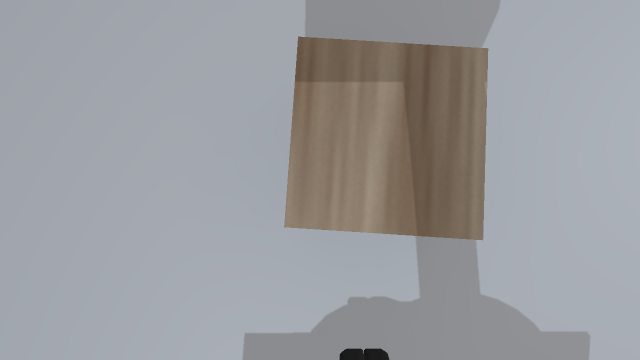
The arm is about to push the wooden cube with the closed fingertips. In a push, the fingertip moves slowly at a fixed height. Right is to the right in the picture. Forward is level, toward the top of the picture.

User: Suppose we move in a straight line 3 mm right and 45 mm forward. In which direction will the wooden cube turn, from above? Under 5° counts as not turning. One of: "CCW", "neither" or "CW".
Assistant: neither

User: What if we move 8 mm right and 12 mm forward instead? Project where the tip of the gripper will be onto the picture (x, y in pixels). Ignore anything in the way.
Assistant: (397, 302)
